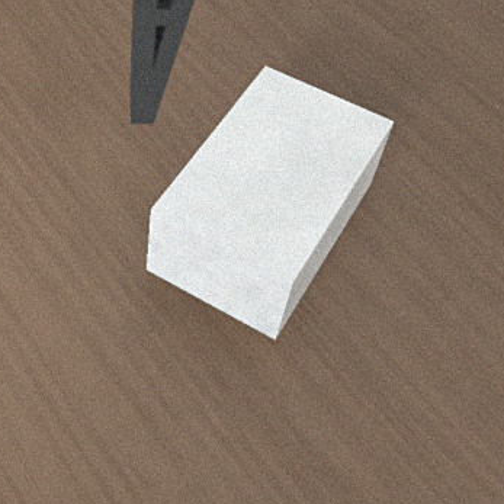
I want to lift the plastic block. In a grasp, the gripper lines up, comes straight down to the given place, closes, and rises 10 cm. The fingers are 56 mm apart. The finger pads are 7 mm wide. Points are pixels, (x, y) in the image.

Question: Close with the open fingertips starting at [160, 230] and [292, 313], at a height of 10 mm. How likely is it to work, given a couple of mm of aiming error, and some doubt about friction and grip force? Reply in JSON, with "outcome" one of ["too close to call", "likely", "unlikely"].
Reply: {"outcome": "too close to call"}
